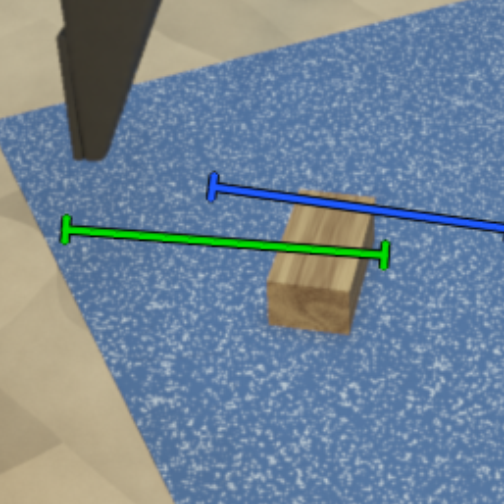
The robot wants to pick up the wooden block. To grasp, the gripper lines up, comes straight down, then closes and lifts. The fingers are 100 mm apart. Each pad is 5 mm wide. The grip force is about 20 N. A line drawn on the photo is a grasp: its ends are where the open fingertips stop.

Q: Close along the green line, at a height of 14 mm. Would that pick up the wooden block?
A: Yes
